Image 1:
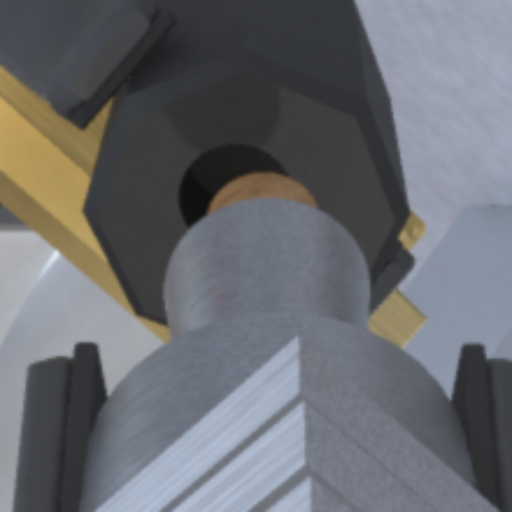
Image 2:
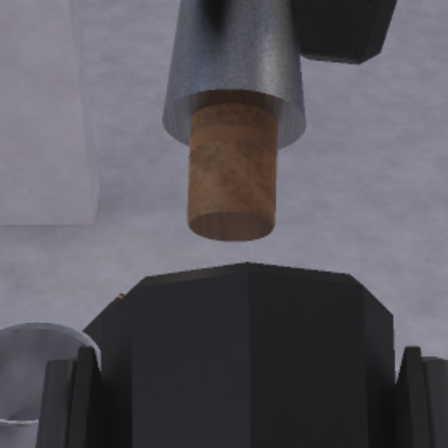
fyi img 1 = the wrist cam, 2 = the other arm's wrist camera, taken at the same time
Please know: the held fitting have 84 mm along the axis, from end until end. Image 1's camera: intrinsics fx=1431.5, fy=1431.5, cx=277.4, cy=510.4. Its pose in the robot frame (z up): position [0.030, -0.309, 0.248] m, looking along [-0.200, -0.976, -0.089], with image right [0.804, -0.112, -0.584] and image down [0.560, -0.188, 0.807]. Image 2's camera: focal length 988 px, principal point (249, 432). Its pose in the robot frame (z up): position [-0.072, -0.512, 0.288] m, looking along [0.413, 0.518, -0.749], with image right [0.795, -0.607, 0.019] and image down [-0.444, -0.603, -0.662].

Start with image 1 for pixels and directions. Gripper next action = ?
Swing the held fitting's tail end 2° left, pivoting on its tip. Move the held fitting 2.7 mm left and 2.4 mm away from the camera. Then slide it straight in.
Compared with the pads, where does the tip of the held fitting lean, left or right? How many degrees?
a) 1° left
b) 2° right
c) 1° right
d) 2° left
d
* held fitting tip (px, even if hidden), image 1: (263, 224)
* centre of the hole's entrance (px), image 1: (236, 199)
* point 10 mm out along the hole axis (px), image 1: (233, 243)
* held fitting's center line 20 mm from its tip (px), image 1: (269, 333)
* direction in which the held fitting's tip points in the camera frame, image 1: [-0.03, -0.61, 0.79]
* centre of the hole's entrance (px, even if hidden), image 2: (228, 305)
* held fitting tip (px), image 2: (230, 227)
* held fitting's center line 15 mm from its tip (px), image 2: (234, 111)
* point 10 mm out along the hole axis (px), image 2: (227, 222)
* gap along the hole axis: 10.8 mm
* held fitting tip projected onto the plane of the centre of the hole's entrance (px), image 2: (232, 313)
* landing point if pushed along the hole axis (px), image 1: (264, 178)
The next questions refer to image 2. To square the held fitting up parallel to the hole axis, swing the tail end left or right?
left
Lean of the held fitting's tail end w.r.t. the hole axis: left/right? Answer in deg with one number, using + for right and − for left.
3
